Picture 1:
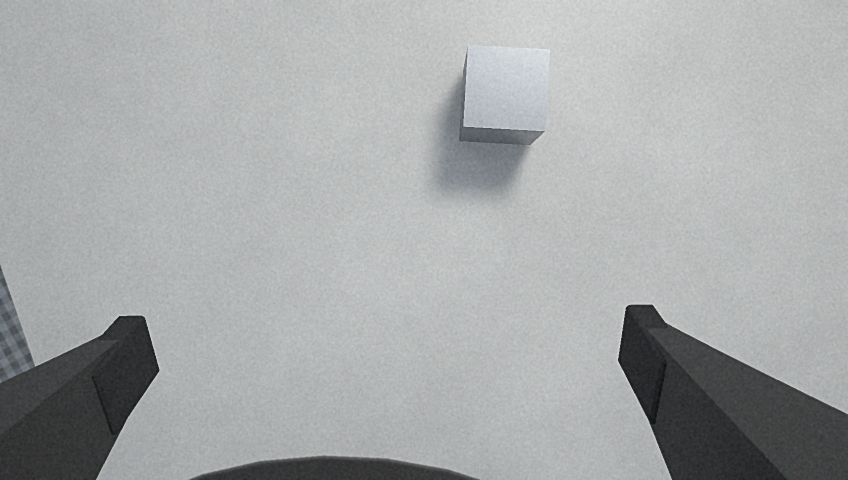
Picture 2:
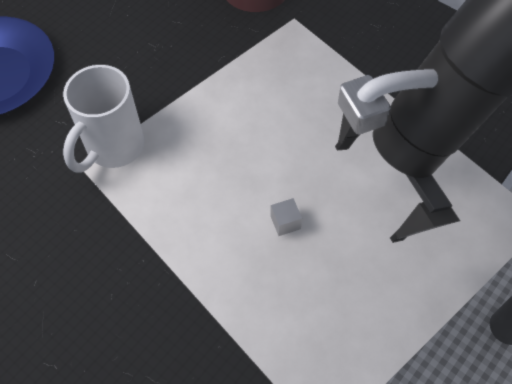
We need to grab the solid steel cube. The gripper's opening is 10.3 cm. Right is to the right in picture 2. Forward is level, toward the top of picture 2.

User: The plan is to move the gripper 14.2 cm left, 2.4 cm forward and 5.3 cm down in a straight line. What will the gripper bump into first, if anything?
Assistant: Nothing
